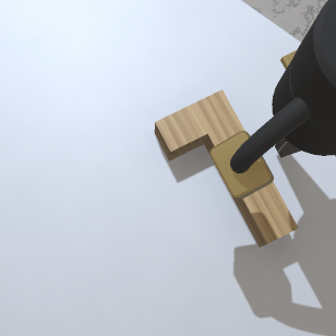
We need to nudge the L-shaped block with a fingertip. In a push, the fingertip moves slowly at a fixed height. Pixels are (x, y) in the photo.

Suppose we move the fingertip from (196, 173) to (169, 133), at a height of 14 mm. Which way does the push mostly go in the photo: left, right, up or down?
up

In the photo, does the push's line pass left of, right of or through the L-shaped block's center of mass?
Left of it

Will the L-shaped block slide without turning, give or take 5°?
No
